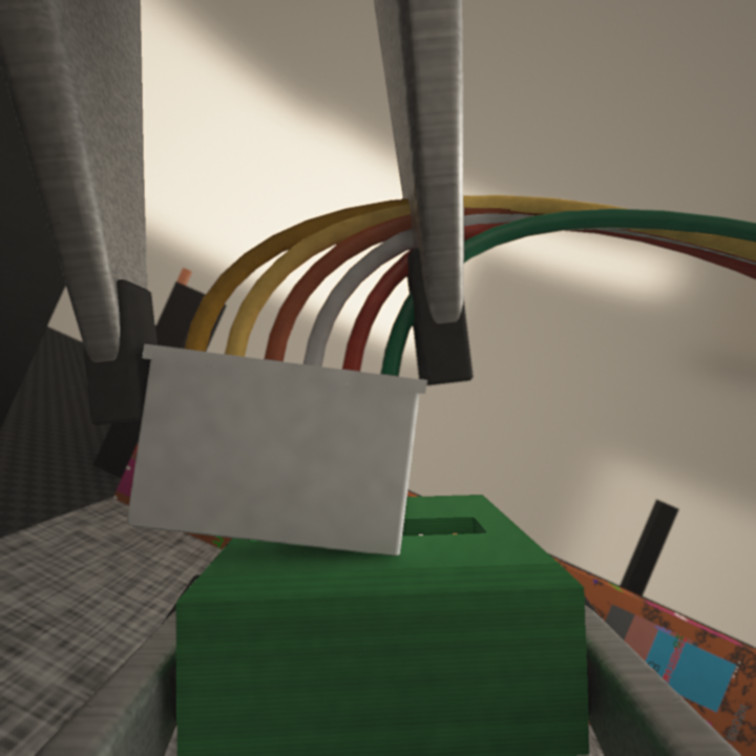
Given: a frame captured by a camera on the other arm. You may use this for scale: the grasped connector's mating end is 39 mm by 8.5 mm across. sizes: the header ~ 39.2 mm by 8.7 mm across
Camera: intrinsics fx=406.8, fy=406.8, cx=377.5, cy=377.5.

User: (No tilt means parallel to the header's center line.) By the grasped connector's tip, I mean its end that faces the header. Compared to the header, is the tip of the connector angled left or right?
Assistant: Left.

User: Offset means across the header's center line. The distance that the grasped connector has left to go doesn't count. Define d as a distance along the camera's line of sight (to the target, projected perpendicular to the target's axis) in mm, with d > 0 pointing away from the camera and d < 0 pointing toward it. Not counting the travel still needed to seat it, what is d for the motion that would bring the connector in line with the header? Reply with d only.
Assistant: 7

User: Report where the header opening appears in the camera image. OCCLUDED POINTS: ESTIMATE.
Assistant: (369, 528)

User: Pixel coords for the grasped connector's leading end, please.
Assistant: (270, 531)

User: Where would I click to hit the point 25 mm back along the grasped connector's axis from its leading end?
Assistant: (292, 368)

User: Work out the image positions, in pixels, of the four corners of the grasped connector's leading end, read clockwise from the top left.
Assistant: (123, 526), (155, 508), (395, 536), (400, 557)

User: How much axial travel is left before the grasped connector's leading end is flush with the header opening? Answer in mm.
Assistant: 3 mm

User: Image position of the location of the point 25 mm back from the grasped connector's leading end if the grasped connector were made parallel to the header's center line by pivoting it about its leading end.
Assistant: (268, 367)

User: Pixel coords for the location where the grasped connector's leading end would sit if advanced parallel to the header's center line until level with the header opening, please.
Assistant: (270, 551)

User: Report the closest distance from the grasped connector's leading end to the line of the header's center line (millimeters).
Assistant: 18 mm
